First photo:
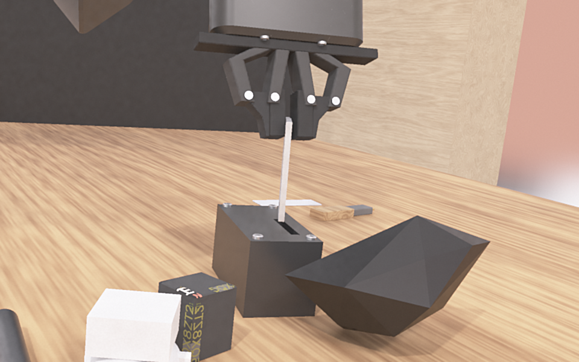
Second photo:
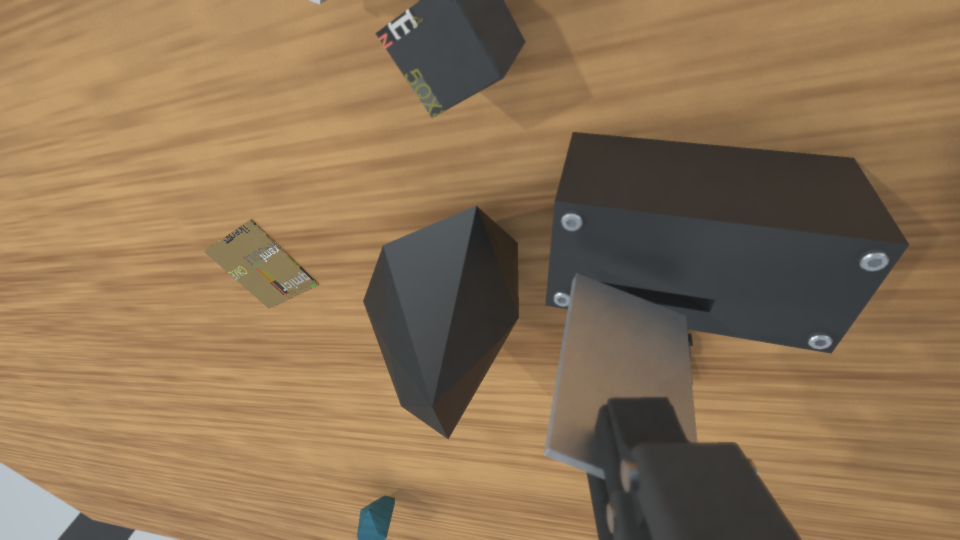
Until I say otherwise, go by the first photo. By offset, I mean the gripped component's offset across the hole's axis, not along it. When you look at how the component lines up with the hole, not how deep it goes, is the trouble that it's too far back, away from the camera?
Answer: No
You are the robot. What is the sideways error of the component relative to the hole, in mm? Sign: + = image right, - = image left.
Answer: -3.7 mm
